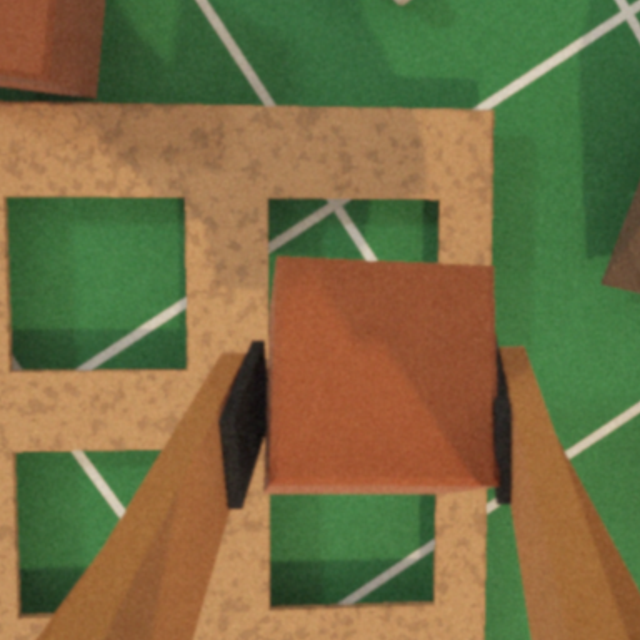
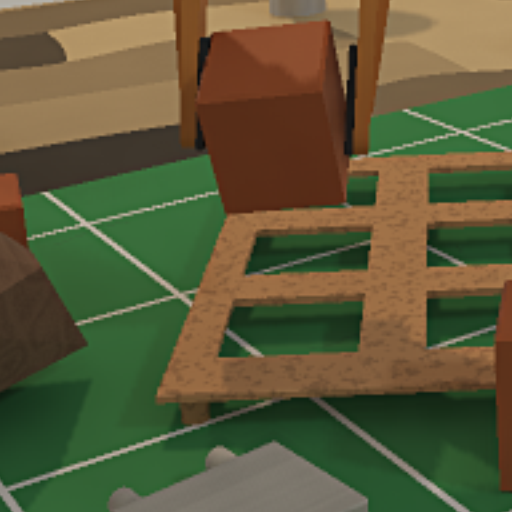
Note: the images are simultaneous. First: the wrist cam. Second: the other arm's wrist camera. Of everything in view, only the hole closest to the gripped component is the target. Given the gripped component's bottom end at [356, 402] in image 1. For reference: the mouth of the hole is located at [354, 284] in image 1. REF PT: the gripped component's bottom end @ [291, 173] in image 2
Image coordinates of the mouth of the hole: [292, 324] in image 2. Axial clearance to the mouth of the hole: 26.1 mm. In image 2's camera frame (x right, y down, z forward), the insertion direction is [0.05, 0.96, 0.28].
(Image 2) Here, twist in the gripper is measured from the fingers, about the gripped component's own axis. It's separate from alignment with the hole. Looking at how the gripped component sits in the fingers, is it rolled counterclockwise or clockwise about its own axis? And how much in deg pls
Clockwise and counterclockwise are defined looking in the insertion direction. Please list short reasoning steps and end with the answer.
Across its leading end, its midline runs from [237, 178] to [345, 168]
Square in the fingers, that would run from [237, 179] to [345, 167]
So it's rolled about 1° clockwise
Answer: 1° clockwise

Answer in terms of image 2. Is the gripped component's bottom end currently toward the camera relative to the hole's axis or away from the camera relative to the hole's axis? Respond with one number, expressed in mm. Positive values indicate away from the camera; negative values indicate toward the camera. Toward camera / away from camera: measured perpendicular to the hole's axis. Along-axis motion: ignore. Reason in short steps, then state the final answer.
Leading end at [291, 173], hole at [292, 324]
Gap along the axis ≈ 26.1 mm
Pushed straight in, it lands at [301, 298]
Its miss has a component of 25.1 px away from the camera
Scale that way ≈ 2.08 px/mm
Offset = 25.1 / 2.08 = 12.1 mm
Answer: +12.1

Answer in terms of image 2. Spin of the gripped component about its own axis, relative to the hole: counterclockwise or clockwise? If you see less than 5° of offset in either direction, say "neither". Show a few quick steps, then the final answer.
Across its leading end, its midline runs from [237, 178] to [345, 168]
Matched to the hole, that would run from [237, 180] to [345, 167]
So it's rolled about 2° clockwise
Answer: neither

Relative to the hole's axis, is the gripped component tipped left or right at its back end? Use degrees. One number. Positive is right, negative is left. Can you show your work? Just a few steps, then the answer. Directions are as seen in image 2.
Leading end at [291, 173]
20 mm back along its center line: [271, 90]
If it were straight, that would be at [283, 73]
The difference has a component of 13.0 px left
At about 5.36 px/mm, that's 13.0 / 5.36 = 2.4 mm
Its back end leans asin(2.4 / 20) = 7° that way, so its leading end points right
Answer: -7

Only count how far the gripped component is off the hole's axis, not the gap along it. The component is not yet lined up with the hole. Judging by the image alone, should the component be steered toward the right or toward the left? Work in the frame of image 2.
Toward the left

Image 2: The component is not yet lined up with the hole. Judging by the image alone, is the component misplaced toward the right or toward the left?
Toward the right

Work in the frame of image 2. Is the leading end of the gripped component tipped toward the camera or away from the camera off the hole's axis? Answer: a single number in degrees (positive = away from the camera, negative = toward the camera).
+19

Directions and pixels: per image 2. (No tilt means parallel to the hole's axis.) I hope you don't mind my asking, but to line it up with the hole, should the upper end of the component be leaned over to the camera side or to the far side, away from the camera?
Far side
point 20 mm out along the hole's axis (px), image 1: [359, 301]
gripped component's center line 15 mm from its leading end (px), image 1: [371, 385]
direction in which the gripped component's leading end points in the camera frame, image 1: [-0.17, 0.24, 0.96]
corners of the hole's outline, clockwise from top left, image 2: [233, 299], [365, 293], [358, 351], [213, 358]
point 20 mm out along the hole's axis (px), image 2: [284, 226]
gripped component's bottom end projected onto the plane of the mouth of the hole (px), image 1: [350, 363]

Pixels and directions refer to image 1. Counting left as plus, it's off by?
0.7 mm

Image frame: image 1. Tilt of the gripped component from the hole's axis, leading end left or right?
left
